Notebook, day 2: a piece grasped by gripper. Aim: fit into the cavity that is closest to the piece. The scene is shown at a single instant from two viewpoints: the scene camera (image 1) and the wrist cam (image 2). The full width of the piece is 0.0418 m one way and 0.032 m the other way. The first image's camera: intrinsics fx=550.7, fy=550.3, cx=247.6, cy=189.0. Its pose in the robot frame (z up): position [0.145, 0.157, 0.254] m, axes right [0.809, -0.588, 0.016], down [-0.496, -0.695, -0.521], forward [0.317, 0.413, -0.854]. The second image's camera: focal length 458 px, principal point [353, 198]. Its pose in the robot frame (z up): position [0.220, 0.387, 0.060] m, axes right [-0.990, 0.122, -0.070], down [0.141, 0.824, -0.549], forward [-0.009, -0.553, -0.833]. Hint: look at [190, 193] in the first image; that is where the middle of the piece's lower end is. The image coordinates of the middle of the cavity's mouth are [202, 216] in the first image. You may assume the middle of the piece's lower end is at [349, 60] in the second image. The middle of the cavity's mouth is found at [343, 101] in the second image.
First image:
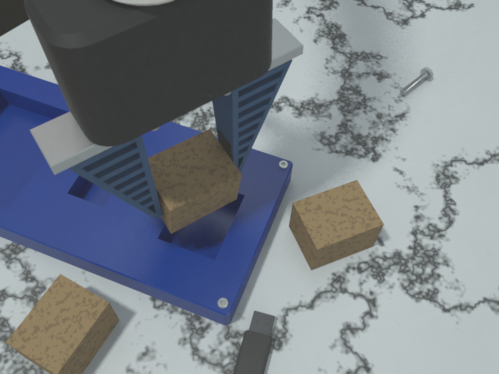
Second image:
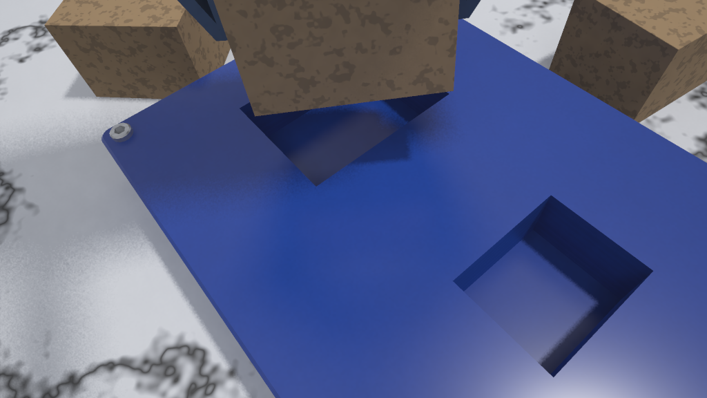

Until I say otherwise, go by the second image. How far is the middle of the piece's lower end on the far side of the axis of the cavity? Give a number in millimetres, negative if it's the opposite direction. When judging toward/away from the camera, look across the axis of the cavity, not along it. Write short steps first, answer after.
The second image: leading end at [349, 60], cavity at [343, 101]
The first image: leading end at [190, 193], cavity at [202, 216]
Let g be the gap along the axis, d the offset away from the second image's camera, and s the offset to the right in the second image
s ≈ 2.6 mm
In the second image it looks 9.0 mm out along the axis: 0.72 g + 0.7 d - 0.01 s = 9.0
In the first image it looks 13.5 mm out along the axis: 0.48 g - 0.79 d - 0.38 s = 13.5
Solving: g = 19.1 mm, d = -6.7 mm
Answer: -6.7
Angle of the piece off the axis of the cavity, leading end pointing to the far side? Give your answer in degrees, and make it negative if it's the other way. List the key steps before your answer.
Leading end at [349, 60]
10 mm back along its center line: [343, 20]
If it were straight, that would be at [345, 22]
The difference has a component of 3.3 px to the far side
At about 2.9 px/mm, that's 3.3 / 2.9 = 1.1 mm
Its rear end leans asin(1.1 / 10) = 6° that way, so its leading end points to the near side
Answer: -6
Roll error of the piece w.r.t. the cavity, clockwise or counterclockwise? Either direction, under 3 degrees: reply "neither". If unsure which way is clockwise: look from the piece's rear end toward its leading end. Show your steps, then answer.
Across its leading end, its midline runs from [260, 72] to [439, 48]
Matched to the cavity, that would run from [274, 102] to [415, 23]
So it's rolled about 36° clockwise
Answer: clockwise
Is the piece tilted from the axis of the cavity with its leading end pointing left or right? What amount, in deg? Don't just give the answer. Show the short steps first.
Leading end at [349, 60]
10 mm back along its center line: [343, 20]
If it were straight, that would be at [345, 22]
The difference has a component of 1.5 px left
At about 4.67 px/mm, that's 1.5 / 4.67 = 0.3 mm
Its rear end leans asin(0.3 / 10) = 2° that way, so its leading end points right
Answer: 2 degrees right
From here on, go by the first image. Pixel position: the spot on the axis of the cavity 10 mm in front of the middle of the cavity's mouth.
[201, 207]
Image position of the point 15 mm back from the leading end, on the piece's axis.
[190, 181]
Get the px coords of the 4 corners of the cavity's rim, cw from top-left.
[190, 176], [244, 195], [214, 260], [157, 238]
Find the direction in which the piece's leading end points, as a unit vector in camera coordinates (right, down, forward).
[-0.11, 0.45, 0.89]
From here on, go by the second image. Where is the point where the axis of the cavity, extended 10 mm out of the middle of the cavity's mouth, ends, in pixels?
[339, 72]
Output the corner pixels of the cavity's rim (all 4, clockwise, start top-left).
[239, 108], [364, 34], [449, 93], [316, 186]
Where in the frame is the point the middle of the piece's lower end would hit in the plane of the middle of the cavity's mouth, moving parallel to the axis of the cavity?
[354, 118]
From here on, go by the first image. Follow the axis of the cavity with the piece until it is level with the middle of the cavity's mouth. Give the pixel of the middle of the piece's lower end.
[192, 210]
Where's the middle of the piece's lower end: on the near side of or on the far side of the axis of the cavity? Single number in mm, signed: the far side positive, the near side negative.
5.0
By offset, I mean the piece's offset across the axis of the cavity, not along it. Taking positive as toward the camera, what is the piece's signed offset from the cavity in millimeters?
-5.0 mm
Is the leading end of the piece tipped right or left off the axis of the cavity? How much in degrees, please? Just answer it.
4 degrees left
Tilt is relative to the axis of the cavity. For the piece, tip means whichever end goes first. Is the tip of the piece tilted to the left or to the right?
The tip is tilted to the left.
